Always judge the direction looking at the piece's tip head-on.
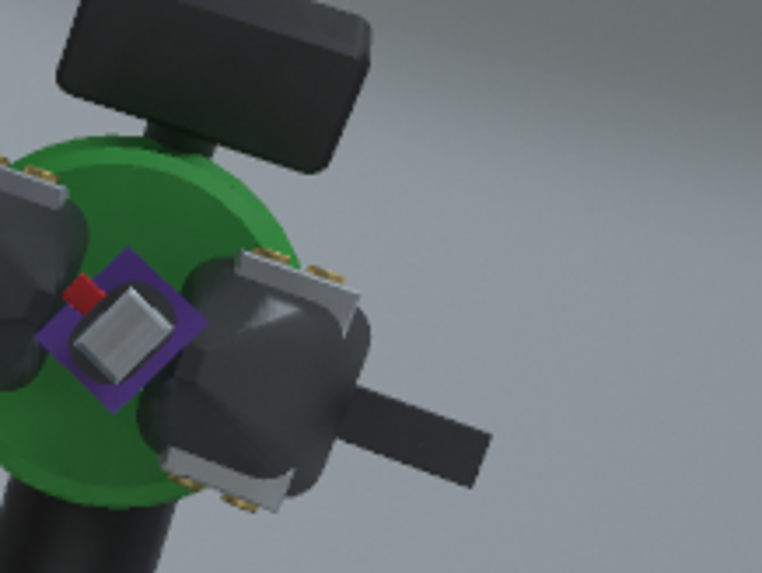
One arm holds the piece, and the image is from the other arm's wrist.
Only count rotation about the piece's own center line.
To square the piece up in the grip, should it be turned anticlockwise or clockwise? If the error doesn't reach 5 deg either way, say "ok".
anticlockwise
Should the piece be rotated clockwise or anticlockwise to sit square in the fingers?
anticlockwise
